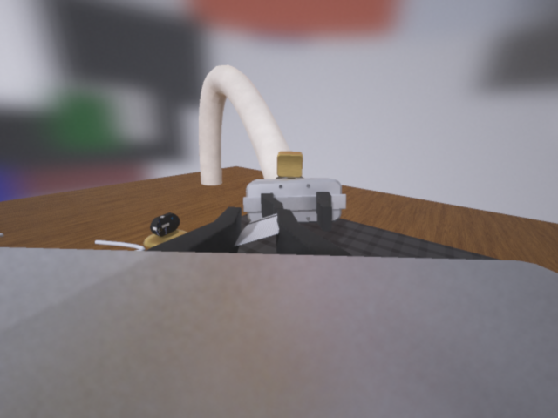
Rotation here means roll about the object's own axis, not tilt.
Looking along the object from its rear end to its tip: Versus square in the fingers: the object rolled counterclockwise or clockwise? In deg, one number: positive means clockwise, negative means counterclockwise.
-20
